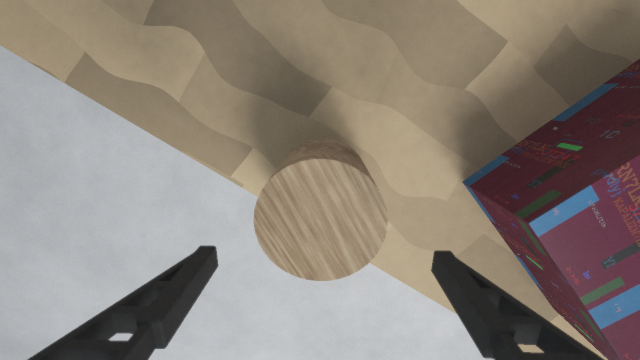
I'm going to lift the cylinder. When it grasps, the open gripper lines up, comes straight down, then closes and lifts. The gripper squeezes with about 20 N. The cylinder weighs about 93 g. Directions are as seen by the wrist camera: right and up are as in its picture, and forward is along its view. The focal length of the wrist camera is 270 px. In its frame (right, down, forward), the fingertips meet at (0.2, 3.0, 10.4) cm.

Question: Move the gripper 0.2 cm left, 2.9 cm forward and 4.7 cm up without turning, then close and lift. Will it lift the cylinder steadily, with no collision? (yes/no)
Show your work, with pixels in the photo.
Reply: Open fingertips: (236, 144) and (404, 146)
Their height above the table: 3.4 cm
Way in: clear.
The fingers overlap it by 2.5 cm from their tips.
They only catch its edge, so the first finger pushes it aside.
Answer: no

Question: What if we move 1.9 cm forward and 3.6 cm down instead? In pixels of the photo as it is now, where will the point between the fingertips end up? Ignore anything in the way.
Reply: (323, 326)

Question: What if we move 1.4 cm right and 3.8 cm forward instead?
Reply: (350, 237)

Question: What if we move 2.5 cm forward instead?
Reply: (323, 243)

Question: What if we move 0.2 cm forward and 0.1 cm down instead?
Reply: (324, 258)

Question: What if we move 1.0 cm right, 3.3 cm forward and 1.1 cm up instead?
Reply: (342, 218)

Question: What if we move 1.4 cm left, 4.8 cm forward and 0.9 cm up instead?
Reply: (297, 217)

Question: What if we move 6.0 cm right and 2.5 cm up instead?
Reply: (479, 193)
